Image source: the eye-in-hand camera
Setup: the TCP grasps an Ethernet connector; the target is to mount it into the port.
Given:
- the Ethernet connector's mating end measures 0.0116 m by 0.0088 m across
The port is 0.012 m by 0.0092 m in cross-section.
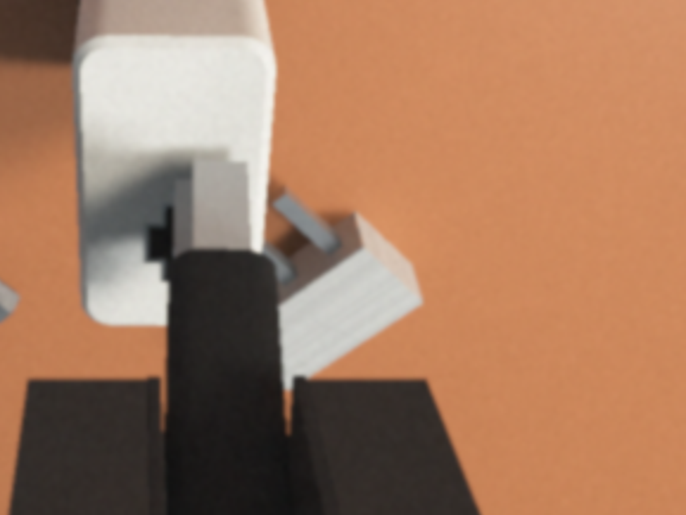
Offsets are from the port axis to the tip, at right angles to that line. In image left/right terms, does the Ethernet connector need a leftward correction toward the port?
Yes

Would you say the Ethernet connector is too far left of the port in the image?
No

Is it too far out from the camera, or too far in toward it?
Too far in toward the camera, 8.9 mm.

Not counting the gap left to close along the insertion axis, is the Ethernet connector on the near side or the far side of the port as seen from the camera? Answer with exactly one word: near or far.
near

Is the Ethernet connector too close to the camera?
Yes.

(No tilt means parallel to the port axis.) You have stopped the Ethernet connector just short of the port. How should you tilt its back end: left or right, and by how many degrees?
Right, 2°

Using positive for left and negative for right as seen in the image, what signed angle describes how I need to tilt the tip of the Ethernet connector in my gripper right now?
2°

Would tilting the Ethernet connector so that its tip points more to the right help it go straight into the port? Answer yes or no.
no

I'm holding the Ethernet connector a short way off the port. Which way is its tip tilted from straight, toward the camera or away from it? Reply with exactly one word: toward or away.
toward

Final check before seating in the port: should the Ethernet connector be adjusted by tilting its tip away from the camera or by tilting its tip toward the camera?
It should be adjusted by tilting its tip 11° away from the camera.
